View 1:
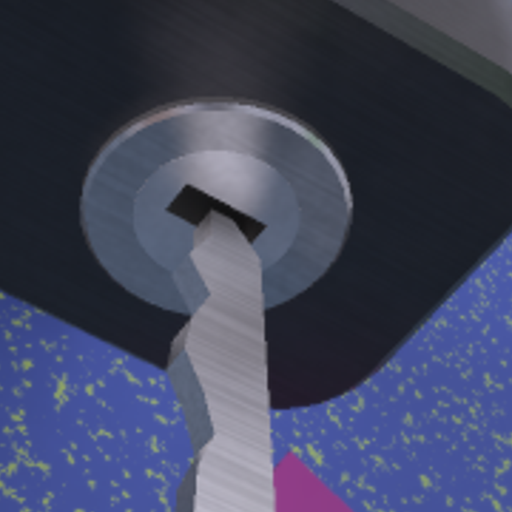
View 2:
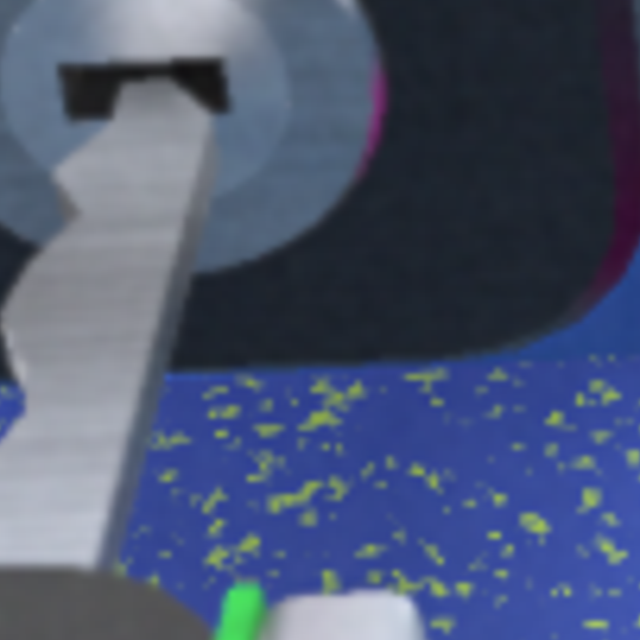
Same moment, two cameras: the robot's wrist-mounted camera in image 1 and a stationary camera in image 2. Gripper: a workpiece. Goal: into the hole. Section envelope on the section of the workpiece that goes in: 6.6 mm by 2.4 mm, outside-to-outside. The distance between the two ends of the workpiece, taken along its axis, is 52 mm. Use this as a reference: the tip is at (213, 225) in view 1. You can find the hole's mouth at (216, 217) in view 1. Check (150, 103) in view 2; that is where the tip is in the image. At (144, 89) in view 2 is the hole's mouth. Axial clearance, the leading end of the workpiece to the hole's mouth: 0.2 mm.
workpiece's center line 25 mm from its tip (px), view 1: (219, 485)
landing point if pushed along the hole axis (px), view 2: (151, 101)
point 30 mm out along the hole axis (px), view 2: (13, 560)
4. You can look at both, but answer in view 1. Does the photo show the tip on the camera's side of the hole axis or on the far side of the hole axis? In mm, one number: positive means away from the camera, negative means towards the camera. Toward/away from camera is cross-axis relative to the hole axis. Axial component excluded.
+0.7
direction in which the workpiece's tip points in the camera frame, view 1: [-0.01, -0.46, 0.89]
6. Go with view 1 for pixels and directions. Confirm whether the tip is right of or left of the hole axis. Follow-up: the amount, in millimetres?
left, 0.2 mm
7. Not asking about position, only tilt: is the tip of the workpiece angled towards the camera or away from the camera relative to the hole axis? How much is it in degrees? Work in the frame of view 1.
away, 0.6 degrees
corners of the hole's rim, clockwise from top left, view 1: (187, 182), (267, 225), (244, 251), (164, 209)
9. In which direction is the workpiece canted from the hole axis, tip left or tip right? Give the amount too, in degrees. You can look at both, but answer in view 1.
left, 0.5 degrees
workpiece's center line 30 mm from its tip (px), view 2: (19, 568)
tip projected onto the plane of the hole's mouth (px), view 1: (213, 224)
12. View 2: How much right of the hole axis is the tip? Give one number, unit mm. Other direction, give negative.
+0.4
